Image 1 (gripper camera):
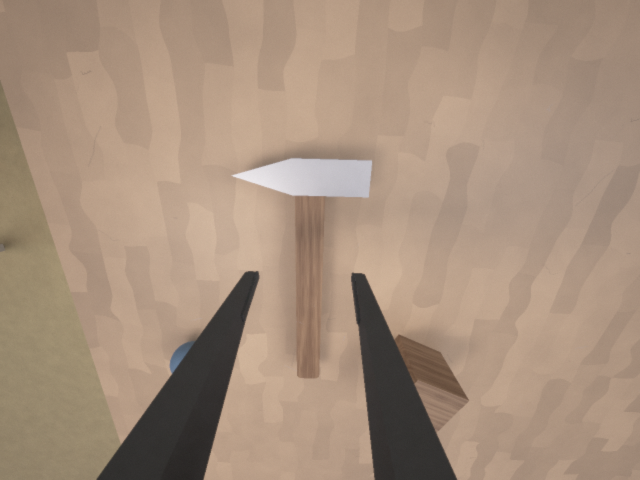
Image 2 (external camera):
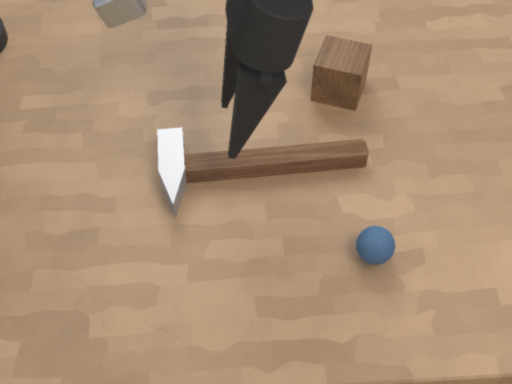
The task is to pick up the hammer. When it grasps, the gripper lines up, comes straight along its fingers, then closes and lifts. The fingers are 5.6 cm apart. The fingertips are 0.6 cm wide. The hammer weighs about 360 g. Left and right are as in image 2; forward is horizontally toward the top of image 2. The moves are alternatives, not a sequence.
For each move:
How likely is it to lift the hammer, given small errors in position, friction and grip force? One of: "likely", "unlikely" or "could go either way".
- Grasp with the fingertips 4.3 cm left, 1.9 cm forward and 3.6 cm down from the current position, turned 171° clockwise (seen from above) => unlikely
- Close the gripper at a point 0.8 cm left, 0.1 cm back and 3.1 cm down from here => unlikely
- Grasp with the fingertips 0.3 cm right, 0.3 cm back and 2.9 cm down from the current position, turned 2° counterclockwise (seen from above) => unlikely
